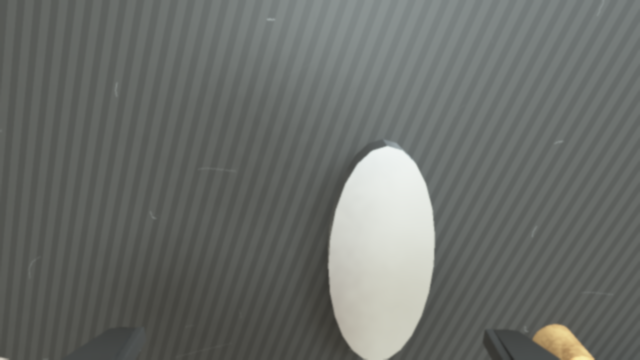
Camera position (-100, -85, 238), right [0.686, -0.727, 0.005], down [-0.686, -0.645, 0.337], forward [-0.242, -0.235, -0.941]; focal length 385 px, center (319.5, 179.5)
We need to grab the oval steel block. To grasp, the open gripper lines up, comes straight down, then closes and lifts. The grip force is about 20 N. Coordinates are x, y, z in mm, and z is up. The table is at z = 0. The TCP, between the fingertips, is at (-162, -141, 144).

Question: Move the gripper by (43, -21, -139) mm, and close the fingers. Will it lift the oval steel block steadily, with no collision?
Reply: No

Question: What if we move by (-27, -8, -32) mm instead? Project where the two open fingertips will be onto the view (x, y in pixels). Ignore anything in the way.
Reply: (157, 327) and (411, 328)

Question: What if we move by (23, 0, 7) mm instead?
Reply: (184, 300) and (560, 302)

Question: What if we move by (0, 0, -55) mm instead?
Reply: (199, 242) and (432, 244)

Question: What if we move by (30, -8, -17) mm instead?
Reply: (240, 253) and (547, 256)

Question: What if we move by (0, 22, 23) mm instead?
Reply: (24, 352) and (464, 355)
